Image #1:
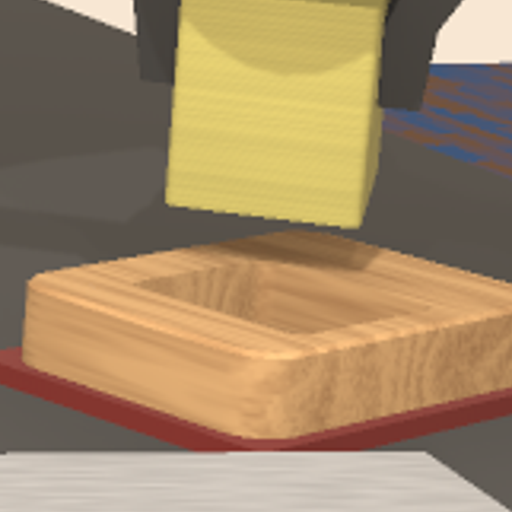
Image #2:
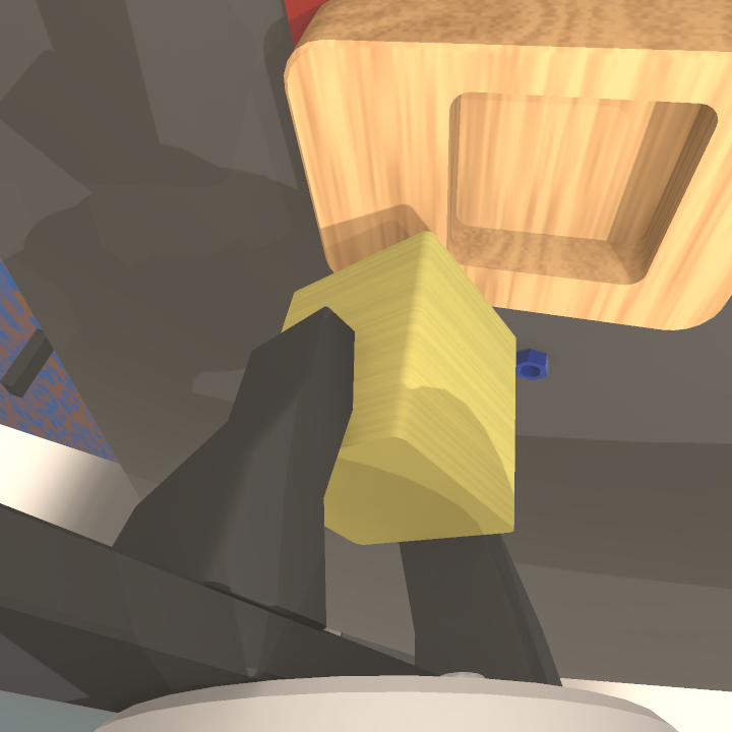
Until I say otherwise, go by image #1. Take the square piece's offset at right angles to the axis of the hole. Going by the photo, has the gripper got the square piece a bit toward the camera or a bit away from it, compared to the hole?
A bit away from the camera, 36.4 mm.
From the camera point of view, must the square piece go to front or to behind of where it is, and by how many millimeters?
To front, 36.4 mm
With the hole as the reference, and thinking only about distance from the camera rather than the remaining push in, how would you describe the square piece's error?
Further from the camera than the target
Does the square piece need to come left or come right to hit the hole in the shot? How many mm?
Right, 3.6 mm
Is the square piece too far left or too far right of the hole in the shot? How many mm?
Left, 3.6 mm
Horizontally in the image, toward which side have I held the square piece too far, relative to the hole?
The left.
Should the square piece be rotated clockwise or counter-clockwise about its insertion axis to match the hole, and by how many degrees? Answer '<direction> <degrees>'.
clockwise 33
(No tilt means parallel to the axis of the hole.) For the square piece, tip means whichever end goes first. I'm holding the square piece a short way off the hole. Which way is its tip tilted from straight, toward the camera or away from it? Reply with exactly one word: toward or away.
away
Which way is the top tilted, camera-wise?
Toward the camera.
